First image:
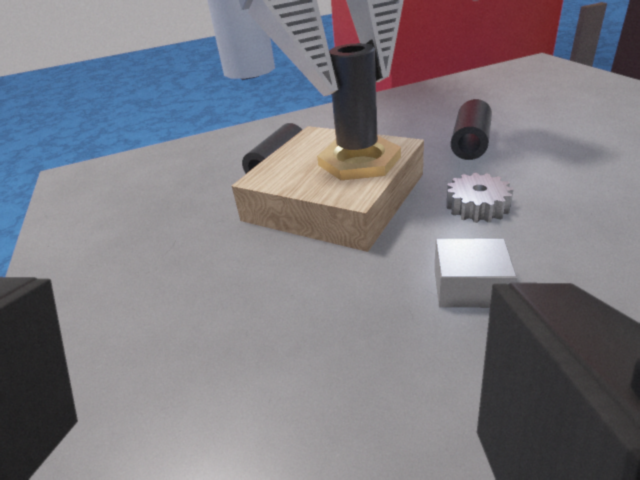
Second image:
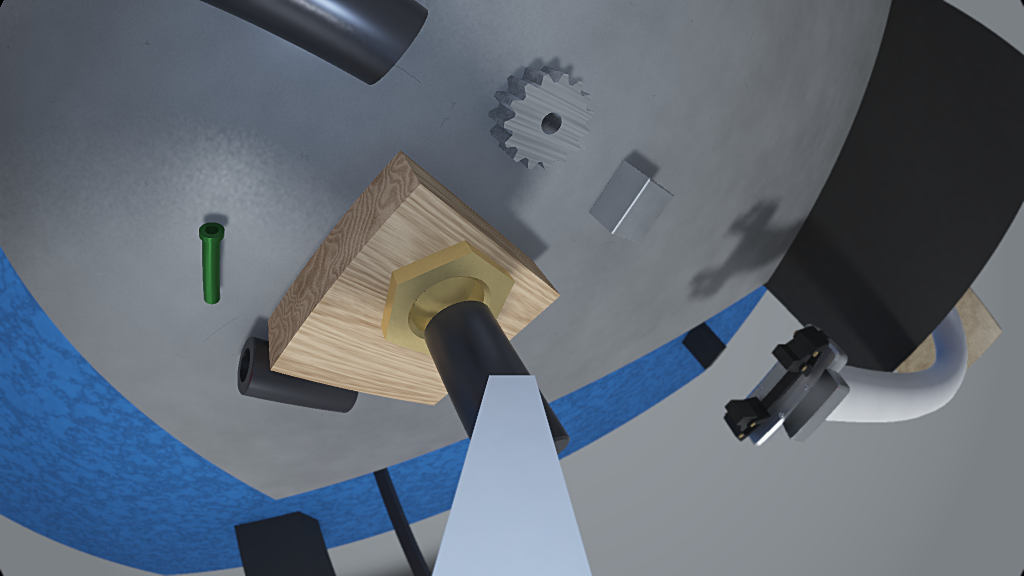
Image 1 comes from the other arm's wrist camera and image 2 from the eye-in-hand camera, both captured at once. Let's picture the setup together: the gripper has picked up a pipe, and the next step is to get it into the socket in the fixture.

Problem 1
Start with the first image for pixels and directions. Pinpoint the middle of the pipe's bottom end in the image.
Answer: (356, 140)
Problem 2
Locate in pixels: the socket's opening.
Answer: (358, 151)
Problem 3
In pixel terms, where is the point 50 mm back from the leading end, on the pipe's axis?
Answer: (351, 58)
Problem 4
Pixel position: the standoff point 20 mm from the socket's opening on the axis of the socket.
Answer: (357, 121)
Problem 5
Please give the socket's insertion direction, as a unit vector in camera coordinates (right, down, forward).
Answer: [0.11, 0.80, 0.59]
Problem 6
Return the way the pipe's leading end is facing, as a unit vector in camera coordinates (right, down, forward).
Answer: [0.11, 0.80, 0.59]
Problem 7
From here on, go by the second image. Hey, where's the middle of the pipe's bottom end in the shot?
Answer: (458, 327)
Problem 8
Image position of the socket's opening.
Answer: (450, 310)
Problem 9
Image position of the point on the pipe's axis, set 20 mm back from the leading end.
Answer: (481, 370)
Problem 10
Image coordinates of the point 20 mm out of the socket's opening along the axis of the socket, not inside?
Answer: (472, 351)
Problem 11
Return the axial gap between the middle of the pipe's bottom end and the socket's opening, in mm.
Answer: 7.5 mm
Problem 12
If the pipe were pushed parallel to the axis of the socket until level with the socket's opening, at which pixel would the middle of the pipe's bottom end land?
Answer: (450, 312)
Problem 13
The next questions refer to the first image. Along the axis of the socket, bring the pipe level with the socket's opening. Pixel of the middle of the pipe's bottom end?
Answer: (357, 151)
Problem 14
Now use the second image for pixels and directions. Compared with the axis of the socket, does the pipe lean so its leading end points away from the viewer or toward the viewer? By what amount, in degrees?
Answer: 0°
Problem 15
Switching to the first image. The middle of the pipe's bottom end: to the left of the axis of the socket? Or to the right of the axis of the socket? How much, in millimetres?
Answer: left, 0.9 mm
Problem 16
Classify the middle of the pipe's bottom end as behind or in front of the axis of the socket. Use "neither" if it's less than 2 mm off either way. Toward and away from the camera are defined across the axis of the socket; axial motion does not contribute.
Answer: neither
